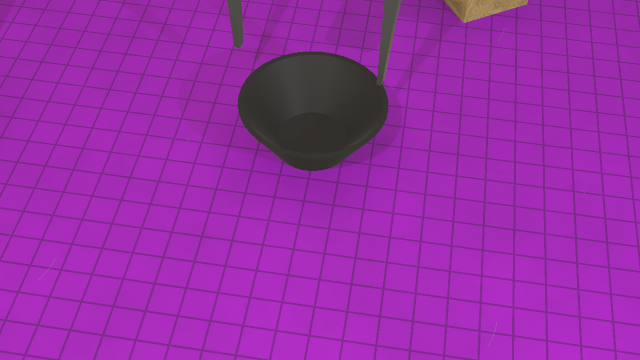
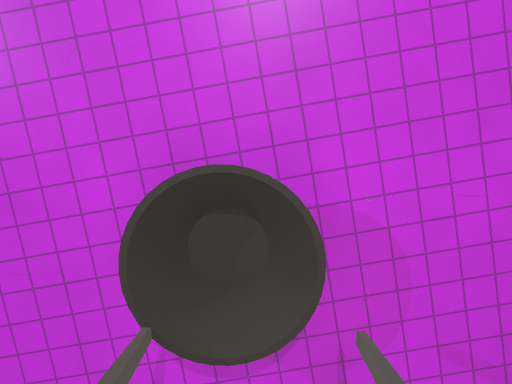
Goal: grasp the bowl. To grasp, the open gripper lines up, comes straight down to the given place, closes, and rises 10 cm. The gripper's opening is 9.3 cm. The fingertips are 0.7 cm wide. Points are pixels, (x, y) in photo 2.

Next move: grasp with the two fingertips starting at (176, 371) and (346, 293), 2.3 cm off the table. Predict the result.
It slips out as the fingers close.

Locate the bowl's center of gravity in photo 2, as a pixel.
(226, 255)
